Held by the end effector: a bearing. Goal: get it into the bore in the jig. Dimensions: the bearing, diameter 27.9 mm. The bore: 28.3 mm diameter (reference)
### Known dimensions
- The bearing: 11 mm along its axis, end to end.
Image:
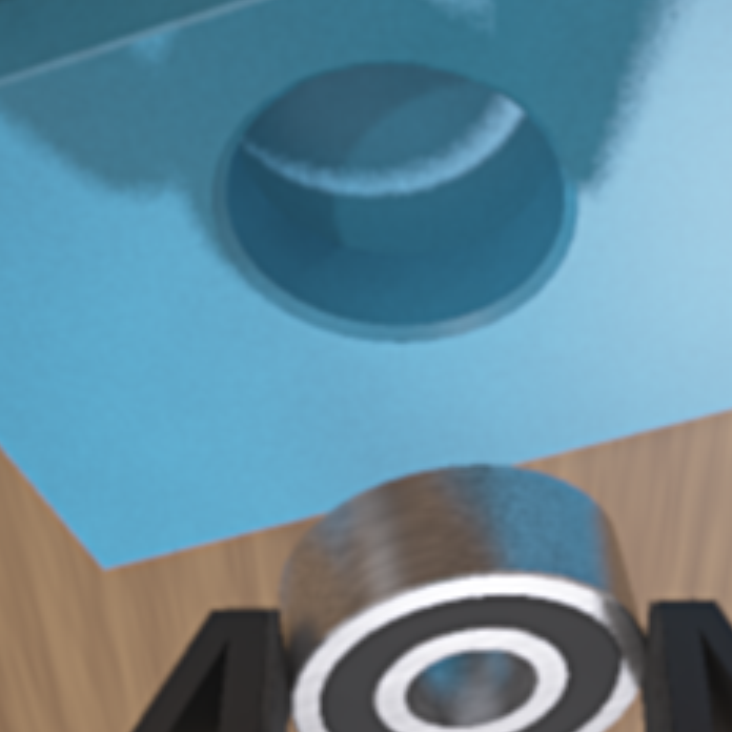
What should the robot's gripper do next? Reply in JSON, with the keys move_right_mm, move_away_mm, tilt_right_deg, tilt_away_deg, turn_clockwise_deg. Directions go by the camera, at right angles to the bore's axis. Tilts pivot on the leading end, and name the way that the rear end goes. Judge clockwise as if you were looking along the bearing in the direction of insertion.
{"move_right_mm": -4.9, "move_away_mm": -17.7, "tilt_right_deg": -9, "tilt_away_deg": 0, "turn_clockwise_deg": 0}
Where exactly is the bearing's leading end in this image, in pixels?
(451,580)
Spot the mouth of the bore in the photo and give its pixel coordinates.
(396,212)
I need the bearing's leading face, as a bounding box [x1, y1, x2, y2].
[278, 465, 618, 682]
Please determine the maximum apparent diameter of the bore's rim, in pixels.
340 px
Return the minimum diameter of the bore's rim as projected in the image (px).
261 px
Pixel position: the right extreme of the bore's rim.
(565,215)
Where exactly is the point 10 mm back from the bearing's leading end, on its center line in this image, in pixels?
(470,681)
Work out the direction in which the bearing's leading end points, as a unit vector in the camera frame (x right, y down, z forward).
[-0.18, -0.72, 0.67]
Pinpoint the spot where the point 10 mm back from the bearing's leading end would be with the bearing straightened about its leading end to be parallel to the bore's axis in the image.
(451,682)
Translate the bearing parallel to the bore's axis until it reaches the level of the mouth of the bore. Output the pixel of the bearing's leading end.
(450,364)
